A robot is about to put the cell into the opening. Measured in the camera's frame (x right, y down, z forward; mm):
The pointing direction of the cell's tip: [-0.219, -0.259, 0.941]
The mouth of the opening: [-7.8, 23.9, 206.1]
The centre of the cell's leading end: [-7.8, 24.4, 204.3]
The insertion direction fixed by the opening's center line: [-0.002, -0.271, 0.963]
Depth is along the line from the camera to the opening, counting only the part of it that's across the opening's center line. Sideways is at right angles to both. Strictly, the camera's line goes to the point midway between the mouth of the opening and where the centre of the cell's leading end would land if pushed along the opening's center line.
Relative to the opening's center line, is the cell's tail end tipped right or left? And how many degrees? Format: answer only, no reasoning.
Right, 12°
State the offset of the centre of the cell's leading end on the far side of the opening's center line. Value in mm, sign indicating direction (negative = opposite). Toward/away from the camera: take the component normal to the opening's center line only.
0.0
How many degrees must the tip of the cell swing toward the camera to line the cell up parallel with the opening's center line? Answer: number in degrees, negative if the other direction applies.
2
